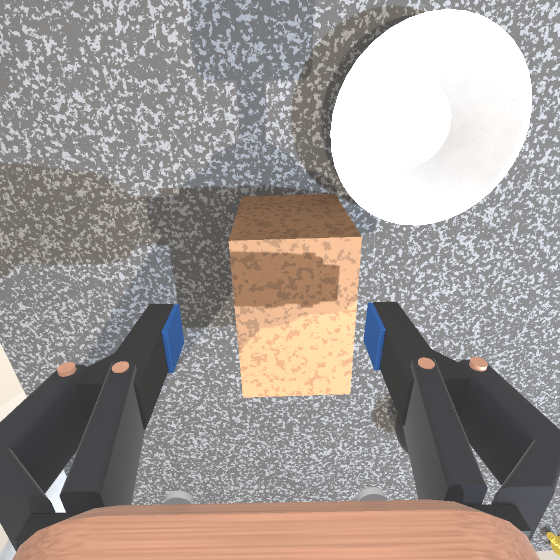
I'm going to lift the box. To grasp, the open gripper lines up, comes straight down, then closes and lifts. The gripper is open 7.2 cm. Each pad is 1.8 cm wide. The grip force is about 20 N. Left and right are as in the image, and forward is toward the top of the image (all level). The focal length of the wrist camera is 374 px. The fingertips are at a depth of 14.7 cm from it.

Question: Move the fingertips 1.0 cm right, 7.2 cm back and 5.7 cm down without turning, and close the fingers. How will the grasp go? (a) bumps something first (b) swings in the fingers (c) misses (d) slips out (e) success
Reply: e

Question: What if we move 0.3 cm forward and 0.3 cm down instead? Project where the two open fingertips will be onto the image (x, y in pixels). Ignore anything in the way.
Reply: [183, 312] and [364, 310]

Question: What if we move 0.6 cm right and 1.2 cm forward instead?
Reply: [193, 296] and [382, 294]

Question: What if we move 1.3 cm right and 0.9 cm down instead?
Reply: [218, 311] and [391, 309]

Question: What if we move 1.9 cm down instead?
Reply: [191, 299] and [355, 298]

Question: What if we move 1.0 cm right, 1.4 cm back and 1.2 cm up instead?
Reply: [204, 371] and [393, 368]

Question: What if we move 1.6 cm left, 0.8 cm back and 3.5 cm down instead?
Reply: [167, 297] and [315, 296]

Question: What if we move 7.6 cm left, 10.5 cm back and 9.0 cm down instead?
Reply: [120, 378] and [219, 376]

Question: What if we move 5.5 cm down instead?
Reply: [204, 265] and [342, 264]
